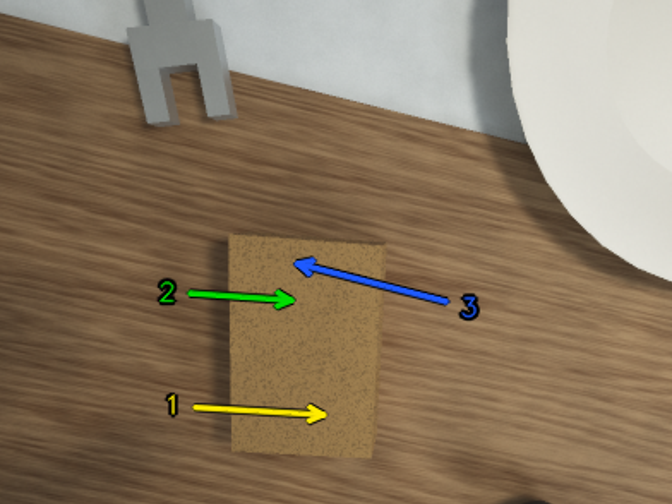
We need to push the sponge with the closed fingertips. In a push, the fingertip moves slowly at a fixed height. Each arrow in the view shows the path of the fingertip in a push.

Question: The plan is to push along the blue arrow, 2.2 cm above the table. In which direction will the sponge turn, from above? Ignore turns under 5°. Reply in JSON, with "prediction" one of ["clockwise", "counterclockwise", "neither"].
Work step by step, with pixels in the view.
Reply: The push goes from (446, 301) to (297, 263).
In the view, it goes mostly left.
The center of mass is at (310, 344). Projected to the push's height, it's at (307, 348).
The push's line passes above the center of mass.
Pushing left, above the center of mass, turns it counterclockwise.
Answer: {"prediction": "counterclockwise"}
